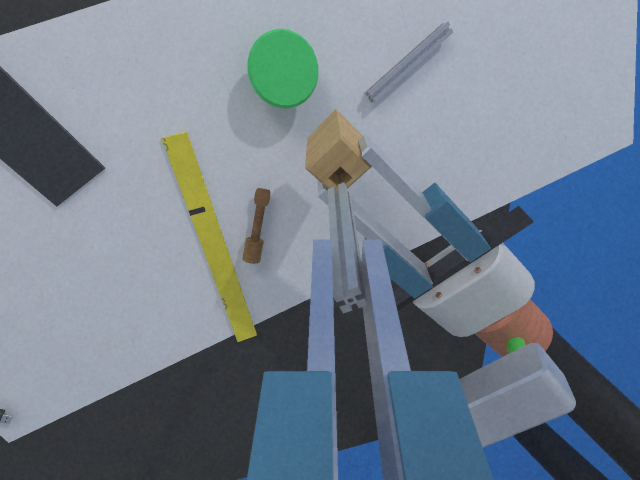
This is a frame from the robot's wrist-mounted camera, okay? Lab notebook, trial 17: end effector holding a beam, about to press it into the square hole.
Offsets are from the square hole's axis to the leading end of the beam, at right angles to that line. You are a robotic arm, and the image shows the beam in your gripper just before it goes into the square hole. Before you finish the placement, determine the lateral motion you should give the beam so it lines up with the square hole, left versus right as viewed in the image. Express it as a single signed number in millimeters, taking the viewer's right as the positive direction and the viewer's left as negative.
+1.4 mm
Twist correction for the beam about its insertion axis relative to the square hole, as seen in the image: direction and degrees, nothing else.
counterclockwise 21°
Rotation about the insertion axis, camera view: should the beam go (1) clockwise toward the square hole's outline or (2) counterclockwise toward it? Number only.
2
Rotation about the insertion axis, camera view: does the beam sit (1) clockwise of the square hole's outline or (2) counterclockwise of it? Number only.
1
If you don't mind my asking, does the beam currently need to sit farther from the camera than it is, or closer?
farther
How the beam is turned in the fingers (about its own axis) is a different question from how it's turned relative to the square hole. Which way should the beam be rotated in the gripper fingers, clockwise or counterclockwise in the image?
Clockwise
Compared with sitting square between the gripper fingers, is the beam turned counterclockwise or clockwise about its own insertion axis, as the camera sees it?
Counterclockwise
